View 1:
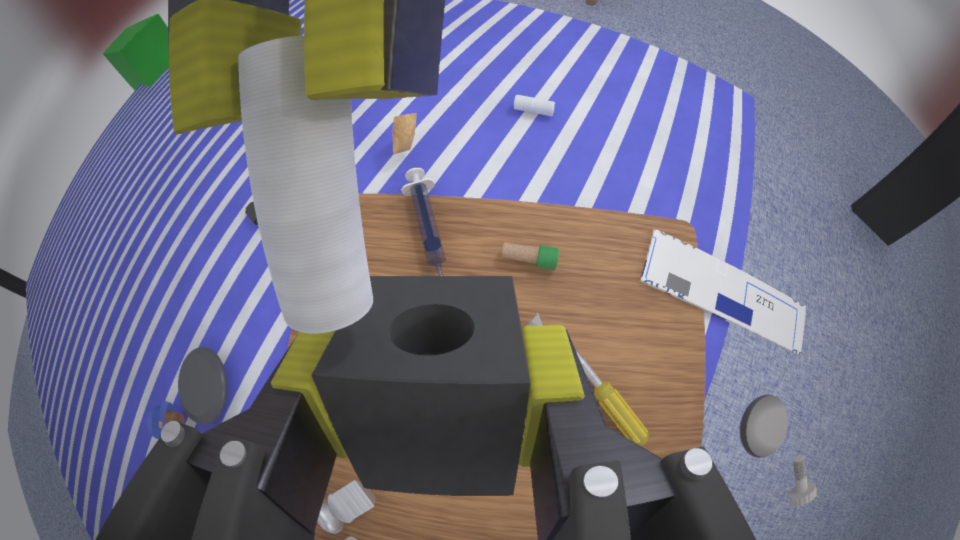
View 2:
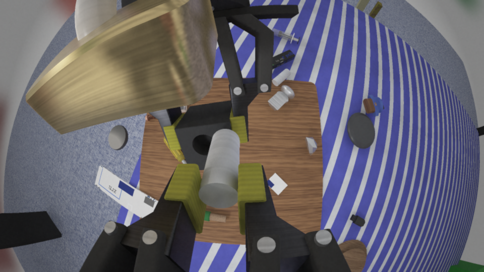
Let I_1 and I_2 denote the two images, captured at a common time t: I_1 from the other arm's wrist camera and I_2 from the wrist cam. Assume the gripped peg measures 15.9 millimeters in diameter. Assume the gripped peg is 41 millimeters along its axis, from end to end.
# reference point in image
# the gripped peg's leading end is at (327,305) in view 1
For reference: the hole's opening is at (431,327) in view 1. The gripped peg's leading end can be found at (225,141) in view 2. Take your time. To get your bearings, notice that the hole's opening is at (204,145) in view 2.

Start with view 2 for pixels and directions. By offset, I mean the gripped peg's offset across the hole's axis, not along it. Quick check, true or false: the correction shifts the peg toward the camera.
False
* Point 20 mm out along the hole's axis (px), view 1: (423,227)
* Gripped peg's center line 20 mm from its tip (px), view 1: (304,188)
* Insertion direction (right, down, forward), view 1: [0.00, 0.89, 0.45]
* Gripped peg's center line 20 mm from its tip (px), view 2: (222,163)
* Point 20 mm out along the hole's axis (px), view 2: (198,165)
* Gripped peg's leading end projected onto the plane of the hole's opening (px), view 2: (226,133)
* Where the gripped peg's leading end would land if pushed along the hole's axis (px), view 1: (339,347)
